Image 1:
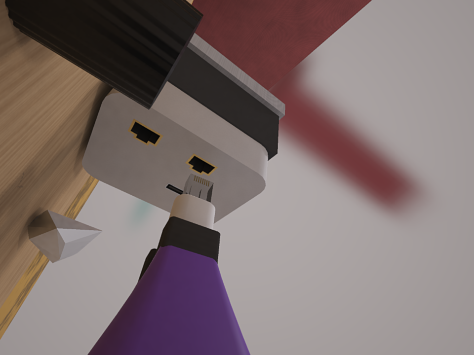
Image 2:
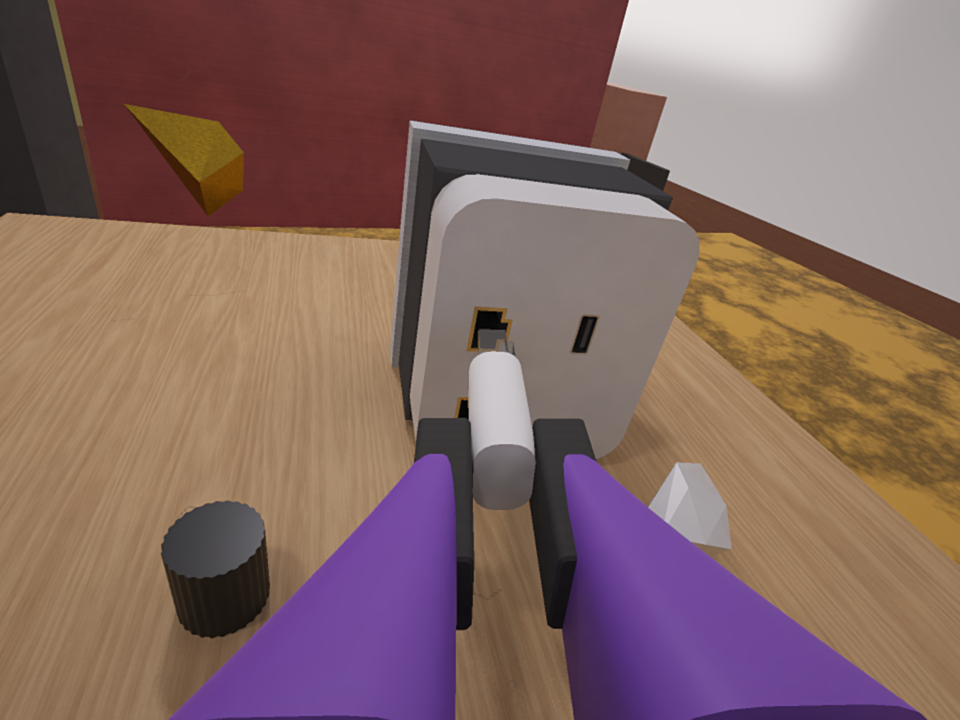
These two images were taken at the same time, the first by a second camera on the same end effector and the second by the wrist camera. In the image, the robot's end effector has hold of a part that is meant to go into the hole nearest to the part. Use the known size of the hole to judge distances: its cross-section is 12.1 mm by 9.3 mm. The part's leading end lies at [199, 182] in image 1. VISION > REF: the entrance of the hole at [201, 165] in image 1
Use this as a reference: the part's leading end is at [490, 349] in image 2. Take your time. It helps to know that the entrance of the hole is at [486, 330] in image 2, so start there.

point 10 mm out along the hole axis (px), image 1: [196, 180]
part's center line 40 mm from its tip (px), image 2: [501, 459]
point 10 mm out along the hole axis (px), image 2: [494, 349]
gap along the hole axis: 11.5 mm
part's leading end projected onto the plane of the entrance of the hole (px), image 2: [482, 326]
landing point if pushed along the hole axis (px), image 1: [204, 164]
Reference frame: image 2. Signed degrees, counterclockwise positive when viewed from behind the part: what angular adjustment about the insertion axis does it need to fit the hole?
-7.8
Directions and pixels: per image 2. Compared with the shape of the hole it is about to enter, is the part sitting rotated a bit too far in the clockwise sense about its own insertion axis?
No
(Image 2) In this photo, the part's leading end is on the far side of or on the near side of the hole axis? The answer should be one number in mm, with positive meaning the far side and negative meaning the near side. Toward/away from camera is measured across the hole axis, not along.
-1.7
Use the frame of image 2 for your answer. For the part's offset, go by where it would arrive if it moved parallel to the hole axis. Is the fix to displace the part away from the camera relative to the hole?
Yes
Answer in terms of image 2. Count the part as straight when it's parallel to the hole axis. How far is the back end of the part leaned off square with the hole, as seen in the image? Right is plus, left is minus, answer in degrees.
-8.3°
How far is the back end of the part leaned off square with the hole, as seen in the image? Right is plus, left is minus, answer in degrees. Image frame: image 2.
-8.3°
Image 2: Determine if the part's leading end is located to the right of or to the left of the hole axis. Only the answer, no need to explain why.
left
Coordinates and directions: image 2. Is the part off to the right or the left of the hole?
It's off to the left.
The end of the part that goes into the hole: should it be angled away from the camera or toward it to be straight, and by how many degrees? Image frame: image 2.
Toward the camera, 4.8°
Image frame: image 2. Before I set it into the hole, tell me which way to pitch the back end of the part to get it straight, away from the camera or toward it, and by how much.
Away from the camera by 4.8°
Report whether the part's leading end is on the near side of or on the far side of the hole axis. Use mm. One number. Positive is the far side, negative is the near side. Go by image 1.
-1.1
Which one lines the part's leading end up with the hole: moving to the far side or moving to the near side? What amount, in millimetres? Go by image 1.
far side, 1.1 mm
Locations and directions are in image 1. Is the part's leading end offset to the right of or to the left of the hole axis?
right
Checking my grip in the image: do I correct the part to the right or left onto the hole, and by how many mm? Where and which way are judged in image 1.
Left, 1.5 mm
